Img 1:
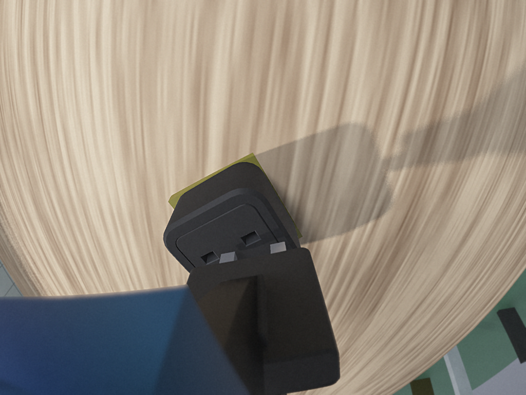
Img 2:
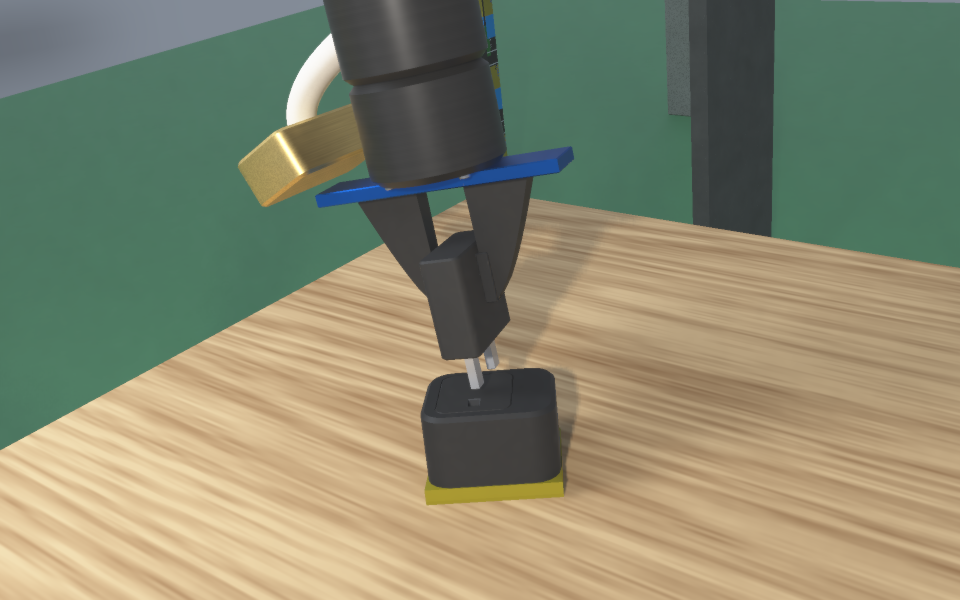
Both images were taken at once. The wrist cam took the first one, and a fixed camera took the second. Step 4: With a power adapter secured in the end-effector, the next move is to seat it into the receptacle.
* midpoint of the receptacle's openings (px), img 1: (229, 248)
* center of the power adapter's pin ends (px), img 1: (253, 251)
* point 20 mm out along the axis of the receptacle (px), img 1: (227, 280)
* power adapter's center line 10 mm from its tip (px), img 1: (253, 264)
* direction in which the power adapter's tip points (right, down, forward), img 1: [-0.01, -0.38, 0.92]
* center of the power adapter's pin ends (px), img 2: (486, 376)
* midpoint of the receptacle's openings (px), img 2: (475, 392)
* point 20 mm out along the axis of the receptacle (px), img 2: (470, 350)
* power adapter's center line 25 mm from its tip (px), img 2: (474, 325)
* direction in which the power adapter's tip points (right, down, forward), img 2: [0.21, 0.93, 0.29]
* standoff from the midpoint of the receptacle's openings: 3.1 mm
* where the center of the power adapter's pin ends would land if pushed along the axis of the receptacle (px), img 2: (486, 383)
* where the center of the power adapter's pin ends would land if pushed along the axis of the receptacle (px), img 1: (253, 246)

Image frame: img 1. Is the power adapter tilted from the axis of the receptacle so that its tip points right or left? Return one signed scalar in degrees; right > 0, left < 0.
3

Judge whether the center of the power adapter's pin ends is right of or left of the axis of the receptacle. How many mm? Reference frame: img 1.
10.8 mm right

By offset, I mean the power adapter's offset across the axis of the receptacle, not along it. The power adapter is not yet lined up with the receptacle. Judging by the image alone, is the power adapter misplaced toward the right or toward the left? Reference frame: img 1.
Toward the right

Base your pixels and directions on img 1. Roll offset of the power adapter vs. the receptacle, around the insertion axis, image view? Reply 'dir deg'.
cw 16

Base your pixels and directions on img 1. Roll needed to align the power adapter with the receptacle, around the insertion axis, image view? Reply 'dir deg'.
ccw 16

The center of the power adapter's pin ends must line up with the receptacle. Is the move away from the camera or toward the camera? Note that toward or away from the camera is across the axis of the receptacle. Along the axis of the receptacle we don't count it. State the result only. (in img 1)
away

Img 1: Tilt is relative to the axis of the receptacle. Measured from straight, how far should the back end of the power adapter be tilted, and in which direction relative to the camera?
6°, away from the camera

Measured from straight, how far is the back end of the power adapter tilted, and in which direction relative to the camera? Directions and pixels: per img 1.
6°, toward the camera

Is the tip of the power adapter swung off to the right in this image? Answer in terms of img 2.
Yes.

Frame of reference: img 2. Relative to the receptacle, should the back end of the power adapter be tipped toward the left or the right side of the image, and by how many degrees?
Toward the right side, 6 degrees
